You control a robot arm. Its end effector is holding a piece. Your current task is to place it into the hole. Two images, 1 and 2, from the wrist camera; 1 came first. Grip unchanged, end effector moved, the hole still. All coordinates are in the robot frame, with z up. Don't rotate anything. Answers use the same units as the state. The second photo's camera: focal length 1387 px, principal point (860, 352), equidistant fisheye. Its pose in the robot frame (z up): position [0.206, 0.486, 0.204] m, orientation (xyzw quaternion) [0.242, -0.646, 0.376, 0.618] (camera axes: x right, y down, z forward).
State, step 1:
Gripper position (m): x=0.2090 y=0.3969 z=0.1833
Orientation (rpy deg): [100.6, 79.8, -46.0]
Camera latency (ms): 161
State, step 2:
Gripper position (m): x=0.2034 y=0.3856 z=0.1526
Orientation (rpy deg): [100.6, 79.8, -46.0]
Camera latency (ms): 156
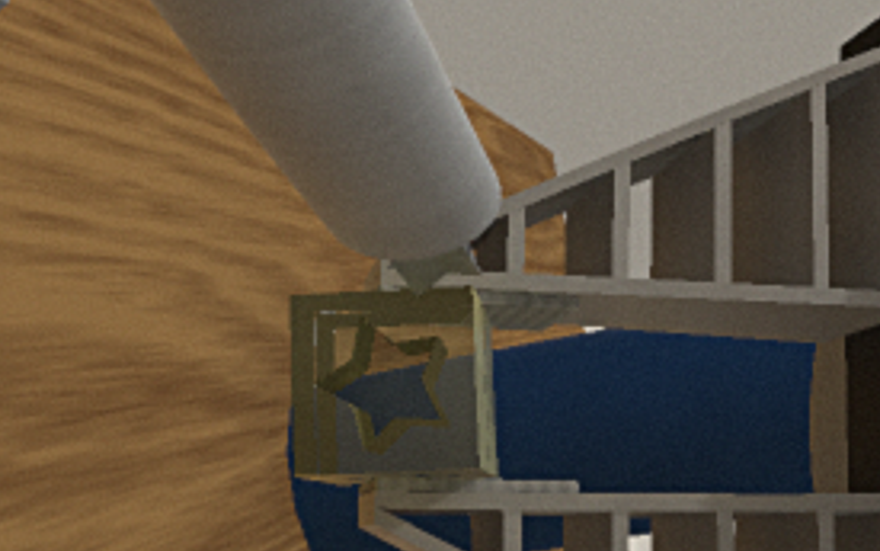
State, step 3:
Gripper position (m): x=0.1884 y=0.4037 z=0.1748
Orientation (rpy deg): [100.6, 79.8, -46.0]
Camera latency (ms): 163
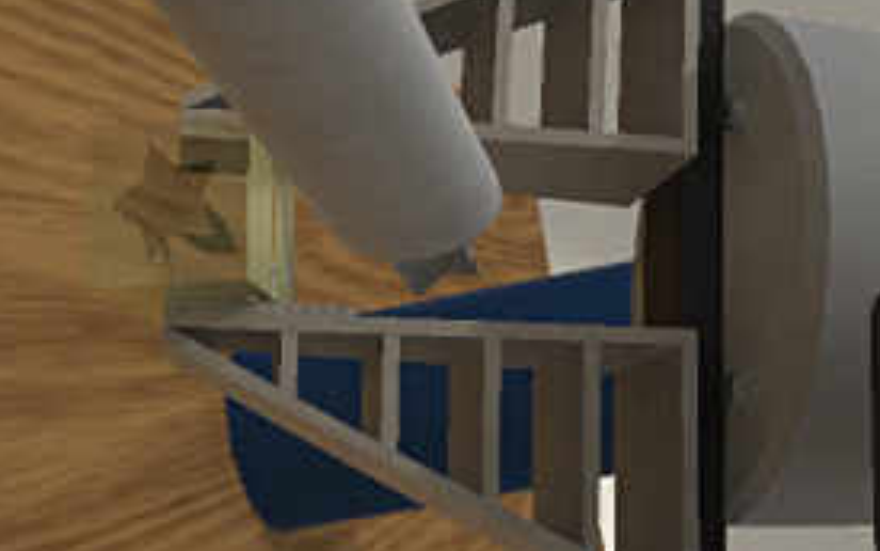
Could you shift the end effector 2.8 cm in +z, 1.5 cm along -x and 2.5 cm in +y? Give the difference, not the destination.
x=-0.0150 y=0.0250 z=0.0280
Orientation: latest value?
[100.6, 79.8, -46.0]
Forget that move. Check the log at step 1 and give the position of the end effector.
x=0.2090 y=0.3969 z=0.1833
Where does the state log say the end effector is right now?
x=0.1884 y=0.4037 z=0.1748
